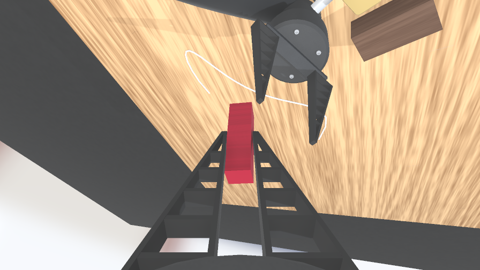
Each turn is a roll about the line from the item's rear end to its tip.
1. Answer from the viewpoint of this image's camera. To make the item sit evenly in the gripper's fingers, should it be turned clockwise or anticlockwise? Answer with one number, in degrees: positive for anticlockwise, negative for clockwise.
-8
